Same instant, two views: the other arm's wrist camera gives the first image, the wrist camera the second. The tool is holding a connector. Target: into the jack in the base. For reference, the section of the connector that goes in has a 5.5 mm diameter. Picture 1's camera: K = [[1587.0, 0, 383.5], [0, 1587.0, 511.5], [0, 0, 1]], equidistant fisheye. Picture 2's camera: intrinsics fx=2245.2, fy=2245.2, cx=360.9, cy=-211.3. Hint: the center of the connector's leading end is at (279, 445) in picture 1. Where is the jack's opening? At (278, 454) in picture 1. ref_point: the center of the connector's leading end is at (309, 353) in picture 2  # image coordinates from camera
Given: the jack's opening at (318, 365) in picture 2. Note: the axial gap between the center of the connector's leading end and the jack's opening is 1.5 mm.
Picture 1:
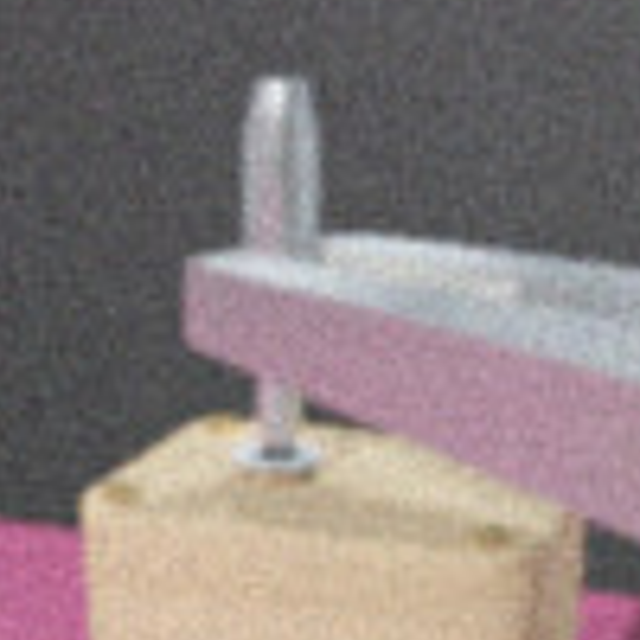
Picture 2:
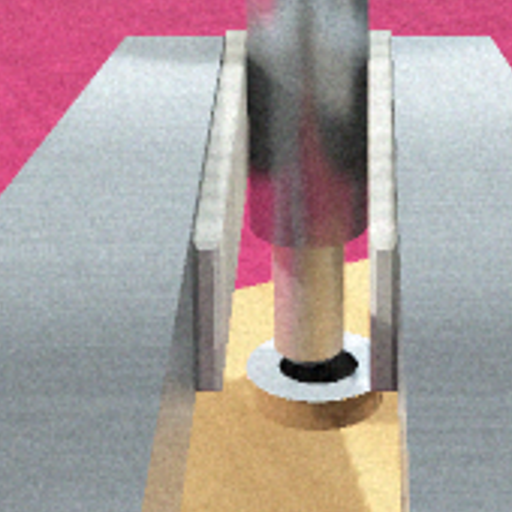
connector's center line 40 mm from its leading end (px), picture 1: (282, 131)
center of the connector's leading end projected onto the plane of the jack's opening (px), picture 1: (279, 457)
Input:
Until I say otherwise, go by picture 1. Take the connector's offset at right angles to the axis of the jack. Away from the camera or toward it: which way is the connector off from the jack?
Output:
toward
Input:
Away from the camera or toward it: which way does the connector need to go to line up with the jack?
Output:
away
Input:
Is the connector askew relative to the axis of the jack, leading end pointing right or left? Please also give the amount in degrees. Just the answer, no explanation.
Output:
left, 1°
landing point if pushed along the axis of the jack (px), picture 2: (309, 370)
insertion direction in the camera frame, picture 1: [-0.01, 0.94, 0.33]
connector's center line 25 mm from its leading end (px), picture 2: (307, 49)
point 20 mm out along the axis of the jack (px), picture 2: (315, 124)
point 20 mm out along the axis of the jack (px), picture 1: (277, 301)
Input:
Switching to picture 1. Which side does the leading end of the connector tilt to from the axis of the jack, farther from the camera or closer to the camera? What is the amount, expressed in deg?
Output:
0°
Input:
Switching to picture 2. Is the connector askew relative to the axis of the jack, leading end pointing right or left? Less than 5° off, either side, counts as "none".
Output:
none
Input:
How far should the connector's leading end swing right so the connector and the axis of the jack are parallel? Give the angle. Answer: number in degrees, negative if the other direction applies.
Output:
0
